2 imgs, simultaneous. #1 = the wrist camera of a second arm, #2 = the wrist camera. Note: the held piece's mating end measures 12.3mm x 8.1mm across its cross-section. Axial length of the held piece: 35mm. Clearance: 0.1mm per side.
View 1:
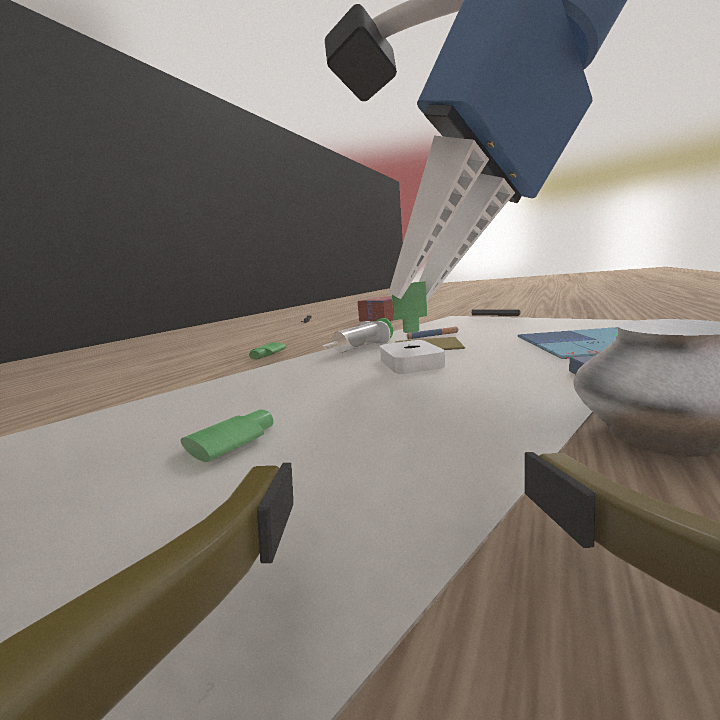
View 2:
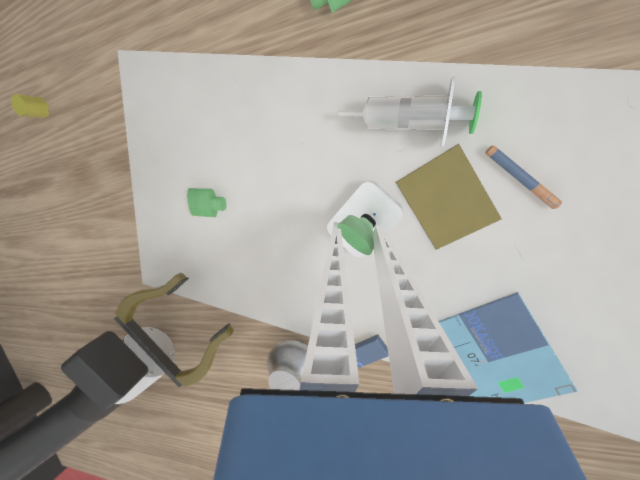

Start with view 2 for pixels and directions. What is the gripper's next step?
It's lined up and straight, so push it straight in.
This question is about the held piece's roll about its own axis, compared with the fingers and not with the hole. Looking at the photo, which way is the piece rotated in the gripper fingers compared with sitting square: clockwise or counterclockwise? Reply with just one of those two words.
clockwise
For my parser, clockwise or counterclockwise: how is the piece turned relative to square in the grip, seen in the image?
clockwise
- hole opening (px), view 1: (412, 346)
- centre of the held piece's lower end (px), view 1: (411, 331)
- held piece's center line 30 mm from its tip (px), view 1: (408, 290)
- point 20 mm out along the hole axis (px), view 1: (410, 320)
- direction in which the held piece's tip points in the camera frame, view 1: [0.09, 0.96, 0.25]
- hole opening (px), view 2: (367, 221)
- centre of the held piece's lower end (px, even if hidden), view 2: (365, 225)
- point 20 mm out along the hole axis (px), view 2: (362, 228)
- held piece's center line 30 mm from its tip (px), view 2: (356, 237)
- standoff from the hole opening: 11.6 mm
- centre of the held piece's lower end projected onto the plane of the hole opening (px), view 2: (367, 221)
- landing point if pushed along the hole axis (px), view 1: (412, 346)
